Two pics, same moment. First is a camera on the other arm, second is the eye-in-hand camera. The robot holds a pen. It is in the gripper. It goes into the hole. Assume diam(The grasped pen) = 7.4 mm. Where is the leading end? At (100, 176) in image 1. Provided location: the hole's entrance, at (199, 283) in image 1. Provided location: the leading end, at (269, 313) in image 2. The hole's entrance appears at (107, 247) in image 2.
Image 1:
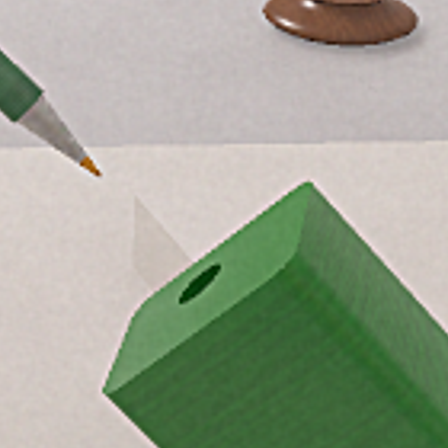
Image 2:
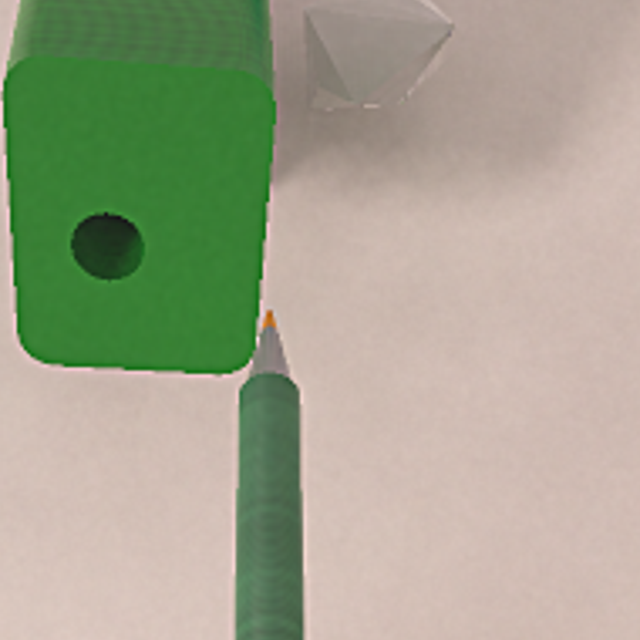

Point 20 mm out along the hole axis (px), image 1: (127, 207)
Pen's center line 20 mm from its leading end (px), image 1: (12, 92)
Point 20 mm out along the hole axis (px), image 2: (101, 326)
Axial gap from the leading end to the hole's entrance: 31.7 mm
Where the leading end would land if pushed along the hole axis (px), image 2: (263, 185)
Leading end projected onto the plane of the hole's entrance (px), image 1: (226, 308)

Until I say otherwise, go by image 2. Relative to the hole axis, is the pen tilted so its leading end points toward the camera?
Yes

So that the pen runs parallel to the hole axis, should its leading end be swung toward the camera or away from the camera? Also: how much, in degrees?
Away, 4°

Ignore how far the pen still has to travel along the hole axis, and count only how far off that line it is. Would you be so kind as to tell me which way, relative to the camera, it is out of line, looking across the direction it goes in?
Toward the camera

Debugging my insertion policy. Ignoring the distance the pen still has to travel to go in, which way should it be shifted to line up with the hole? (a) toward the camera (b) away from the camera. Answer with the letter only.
b

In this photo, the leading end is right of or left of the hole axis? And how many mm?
Right, 22.0 mm

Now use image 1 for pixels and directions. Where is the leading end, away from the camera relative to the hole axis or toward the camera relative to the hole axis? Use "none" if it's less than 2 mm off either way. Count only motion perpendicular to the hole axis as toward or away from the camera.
Toward
